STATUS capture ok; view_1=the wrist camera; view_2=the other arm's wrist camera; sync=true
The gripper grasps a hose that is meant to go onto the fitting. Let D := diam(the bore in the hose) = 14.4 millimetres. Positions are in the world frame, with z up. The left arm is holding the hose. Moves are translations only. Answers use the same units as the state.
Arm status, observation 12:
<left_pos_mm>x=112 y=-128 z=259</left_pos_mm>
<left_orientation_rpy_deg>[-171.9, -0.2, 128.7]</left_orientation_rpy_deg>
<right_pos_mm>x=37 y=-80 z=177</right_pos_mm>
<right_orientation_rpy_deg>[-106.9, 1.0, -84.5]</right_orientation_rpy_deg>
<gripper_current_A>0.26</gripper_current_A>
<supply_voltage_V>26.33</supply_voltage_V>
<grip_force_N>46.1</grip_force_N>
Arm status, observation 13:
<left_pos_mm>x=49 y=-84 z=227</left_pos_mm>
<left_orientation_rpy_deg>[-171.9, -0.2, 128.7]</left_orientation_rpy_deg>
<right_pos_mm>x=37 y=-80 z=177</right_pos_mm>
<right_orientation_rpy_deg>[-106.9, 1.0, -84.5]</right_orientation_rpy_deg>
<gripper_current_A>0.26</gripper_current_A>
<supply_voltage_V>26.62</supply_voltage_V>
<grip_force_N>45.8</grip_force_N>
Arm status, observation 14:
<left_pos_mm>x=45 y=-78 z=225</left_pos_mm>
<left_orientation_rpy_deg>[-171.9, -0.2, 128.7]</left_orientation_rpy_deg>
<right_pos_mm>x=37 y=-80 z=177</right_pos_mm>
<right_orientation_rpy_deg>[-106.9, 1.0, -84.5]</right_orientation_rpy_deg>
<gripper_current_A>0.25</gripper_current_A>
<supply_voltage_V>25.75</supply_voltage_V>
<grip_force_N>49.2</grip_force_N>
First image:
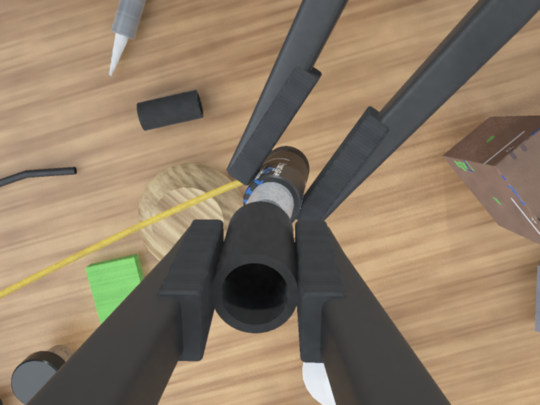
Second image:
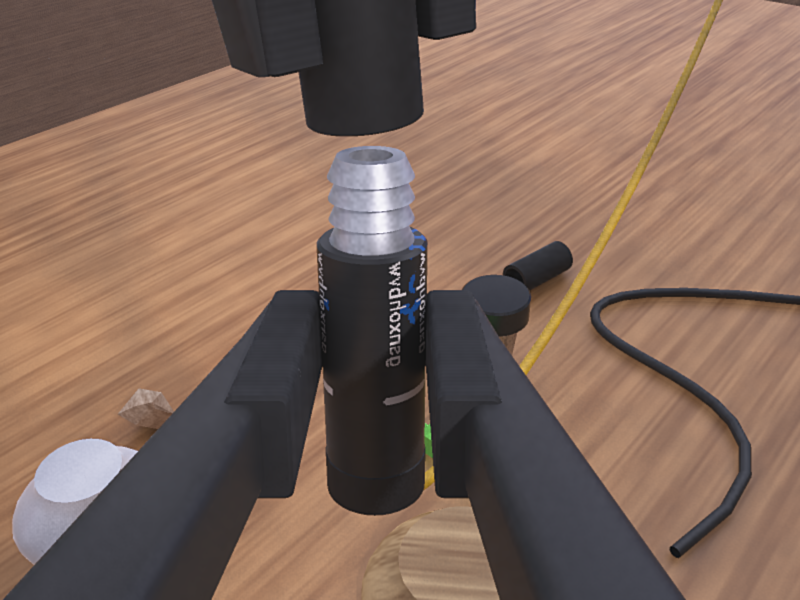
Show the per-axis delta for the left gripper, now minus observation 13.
x=-4 y=6 z=-2

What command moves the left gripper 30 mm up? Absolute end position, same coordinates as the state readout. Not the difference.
x=45 y=-78 z=255
